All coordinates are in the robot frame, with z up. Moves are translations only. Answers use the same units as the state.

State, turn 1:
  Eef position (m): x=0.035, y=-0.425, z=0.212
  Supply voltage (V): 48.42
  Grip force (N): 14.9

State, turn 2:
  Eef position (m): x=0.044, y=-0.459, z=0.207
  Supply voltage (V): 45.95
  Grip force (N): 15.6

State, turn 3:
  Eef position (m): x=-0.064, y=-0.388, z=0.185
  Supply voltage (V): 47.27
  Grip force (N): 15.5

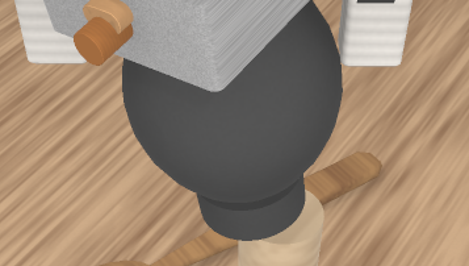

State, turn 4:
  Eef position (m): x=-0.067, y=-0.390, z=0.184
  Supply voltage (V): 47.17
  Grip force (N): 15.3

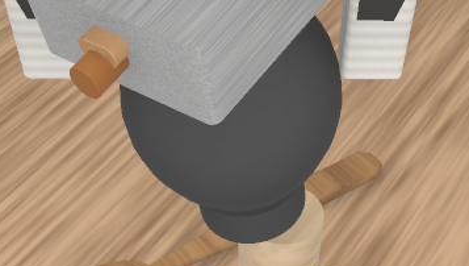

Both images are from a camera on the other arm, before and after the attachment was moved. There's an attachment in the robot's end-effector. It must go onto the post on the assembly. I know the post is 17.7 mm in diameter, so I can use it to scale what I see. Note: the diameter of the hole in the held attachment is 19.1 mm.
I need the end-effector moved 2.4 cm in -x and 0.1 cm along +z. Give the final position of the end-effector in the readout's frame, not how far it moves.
x=-0.091, y=-0.390, z=0.185

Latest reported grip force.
15.3 N
